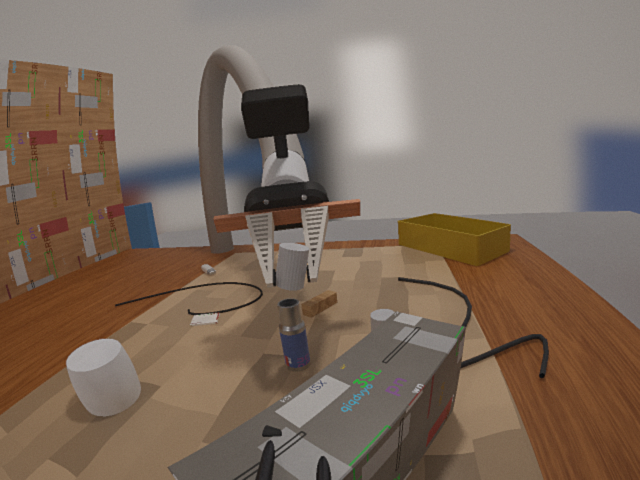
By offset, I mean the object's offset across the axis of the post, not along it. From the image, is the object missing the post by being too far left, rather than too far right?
No
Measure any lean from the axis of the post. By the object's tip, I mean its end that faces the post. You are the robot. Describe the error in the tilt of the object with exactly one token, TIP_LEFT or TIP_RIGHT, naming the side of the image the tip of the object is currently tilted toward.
TIP_LEFT
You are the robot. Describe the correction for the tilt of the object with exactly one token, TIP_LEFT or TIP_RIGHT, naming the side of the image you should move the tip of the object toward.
TIP_RIGHT
